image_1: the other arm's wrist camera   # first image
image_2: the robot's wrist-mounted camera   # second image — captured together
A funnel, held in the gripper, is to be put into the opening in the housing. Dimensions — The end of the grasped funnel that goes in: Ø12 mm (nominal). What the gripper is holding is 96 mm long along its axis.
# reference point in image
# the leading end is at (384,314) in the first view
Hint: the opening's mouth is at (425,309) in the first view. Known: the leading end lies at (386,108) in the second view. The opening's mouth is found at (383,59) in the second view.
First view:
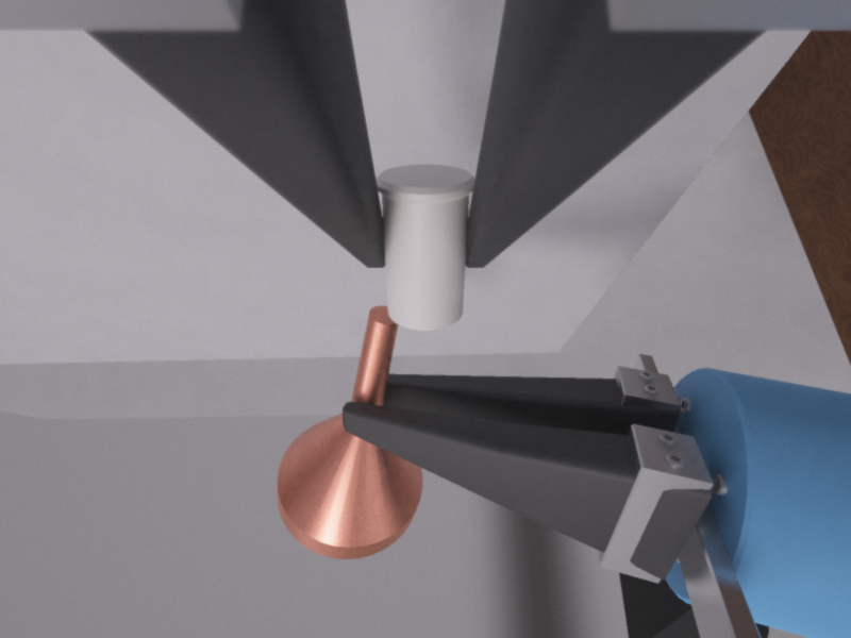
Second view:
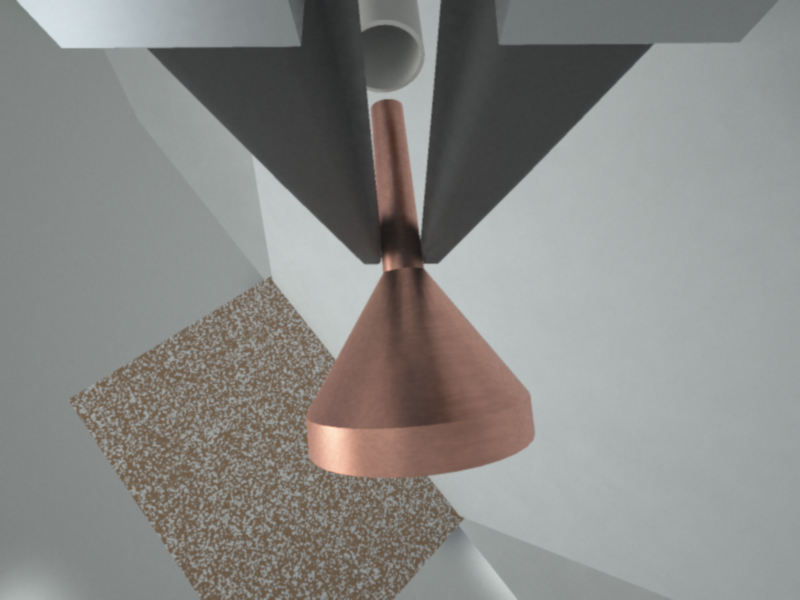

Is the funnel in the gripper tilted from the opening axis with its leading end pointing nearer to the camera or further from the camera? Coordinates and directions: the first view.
nearer
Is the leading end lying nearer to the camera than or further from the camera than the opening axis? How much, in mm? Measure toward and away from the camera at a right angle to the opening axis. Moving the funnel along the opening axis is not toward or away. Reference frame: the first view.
further, 4.1 mm
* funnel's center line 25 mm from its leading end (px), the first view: (373,372)
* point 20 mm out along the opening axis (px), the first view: (425,362)
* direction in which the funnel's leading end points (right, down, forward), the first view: [0.21, -0.78, -0.58]
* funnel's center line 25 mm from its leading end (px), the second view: (395,189)
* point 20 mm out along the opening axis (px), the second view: (389,120)
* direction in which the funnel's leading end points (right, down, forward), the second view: [-0.10, -0.99, 0.07]
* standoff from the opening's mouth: 3.9 mm
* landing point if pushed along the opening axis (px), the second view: (385,97)
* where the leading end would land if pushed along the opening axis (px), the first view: (383,303)
